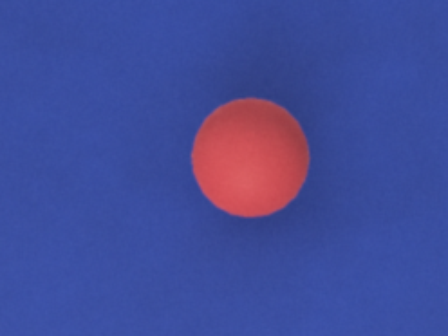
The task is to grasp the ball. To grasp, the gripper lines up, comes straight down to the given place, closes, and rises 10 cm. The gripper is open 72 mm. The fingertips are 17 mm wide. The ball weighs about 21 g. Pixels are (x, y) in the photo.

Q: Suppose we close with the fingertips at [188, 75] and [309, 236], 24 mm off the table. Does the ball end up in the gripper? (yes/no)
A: yes
